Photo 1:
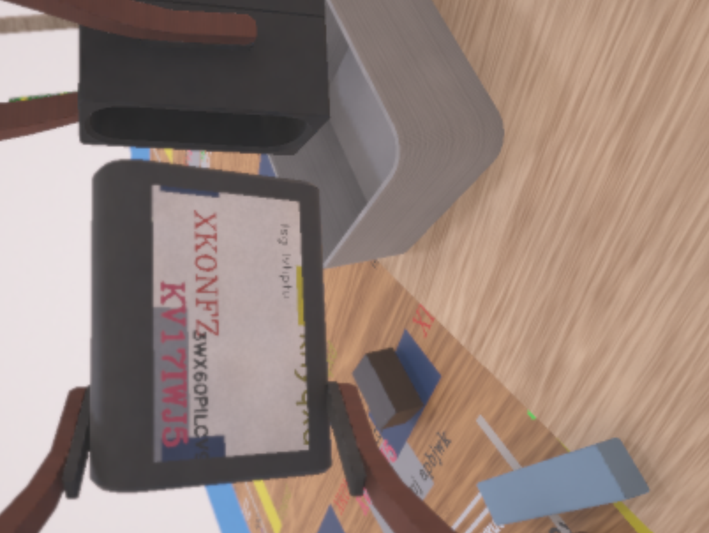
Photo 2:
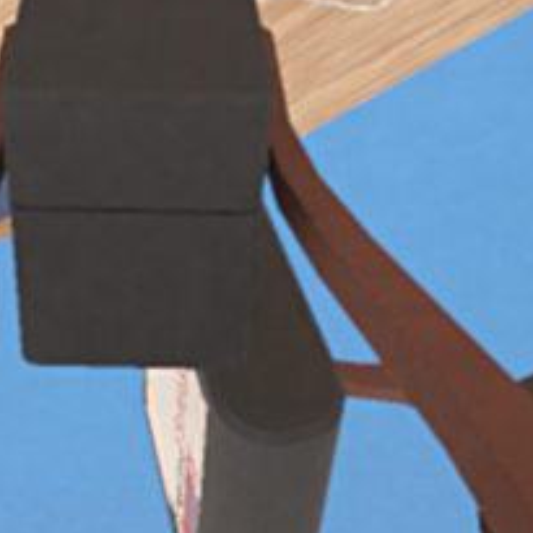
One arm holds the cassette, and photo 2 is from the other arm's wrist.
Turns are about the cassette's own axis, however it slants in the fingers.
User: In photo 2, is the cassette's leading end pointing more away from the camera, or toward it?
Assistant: Toward
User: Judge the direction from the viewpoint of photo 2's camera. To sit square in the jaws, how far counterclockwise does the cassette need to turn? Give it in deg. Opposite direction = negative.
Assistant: -25
